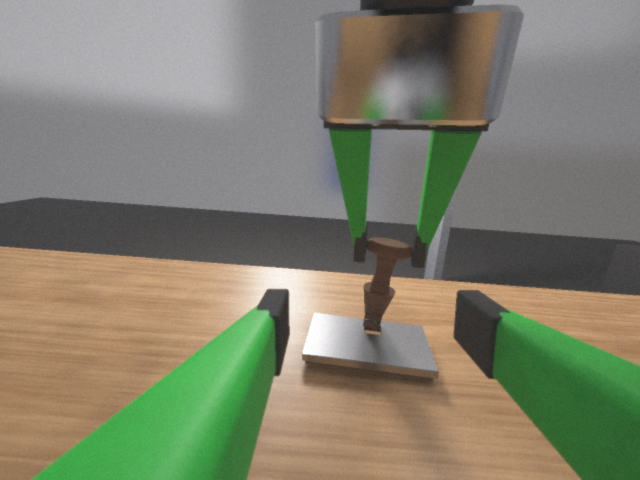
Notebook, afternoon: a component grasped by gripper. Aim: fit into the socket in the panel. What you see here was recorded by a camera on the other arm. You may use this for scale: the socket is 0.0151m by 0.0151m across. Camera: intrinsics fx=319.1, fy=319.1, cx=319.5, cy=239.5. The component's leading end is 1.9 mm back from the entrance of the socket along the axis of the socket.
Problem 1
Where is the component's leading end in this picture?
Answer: x=371, y=323
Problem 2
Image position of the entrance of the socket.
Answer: x=372, y=329
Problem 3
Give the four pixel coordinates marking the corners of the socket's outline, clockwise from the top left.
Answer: x=364, y=324, x=380, y=326, x=382, y=335, x=364, y=332
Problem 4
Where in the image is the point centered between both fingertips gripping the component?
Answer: x=388, y=258
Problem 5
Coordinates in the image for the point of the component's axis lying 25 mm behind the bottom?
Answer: x=376, y=300
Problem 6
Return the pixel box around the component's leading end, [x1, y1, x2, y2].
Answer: [363, 316, 379, 329]
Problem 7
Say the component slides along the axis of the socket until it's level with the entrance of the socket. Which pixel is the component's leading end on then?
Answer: x=371, y=324
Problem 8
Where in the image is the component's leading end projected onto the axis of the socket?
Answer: x=373, y=327
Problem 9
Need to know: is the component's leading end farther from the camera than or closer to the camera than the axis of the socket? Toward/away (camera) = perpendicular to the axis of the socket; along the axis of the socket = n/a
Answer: farther
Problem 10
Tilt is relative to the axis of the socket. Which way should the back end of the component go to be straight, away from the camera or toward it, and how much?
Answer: Away from the camera, 9 degrees.
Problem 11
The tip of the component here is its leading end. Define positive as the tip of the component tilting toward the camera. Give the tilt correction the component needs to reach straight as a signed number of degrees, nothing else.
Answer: 9
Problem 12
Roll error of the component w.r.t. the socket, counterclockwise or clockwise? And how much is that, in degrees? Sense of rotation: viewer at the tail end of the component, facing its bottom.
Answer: Unclear from this view: somewhere between 13° clockwise and 15° counterclockwise. A closer look or another angle would help.
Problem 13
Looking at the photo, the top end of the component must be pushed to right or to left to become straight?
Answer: left
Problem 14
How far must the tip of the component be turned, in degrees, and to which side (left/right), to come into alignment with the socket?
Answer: 5 degrees, right
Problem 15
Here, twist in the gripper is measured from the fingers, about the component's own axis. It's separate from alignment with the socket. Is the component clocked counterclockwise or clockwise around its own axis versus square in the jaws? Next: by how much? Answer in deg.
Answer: Hard to tell from this view: somewhere between 14° clockwise and 14° counterclockwise. A closer look or another angle would help.
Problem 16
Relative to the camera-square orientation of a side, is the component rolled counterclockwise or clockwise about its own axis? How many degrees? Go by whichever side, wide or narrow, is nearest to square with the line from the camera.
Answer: Hard to tell from this view: somewhere between 19° clockwise and 9° counterclockwise. I'd look again from closer, or from another side.
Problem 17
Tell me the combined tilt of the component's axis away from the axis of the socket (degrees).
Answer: 10
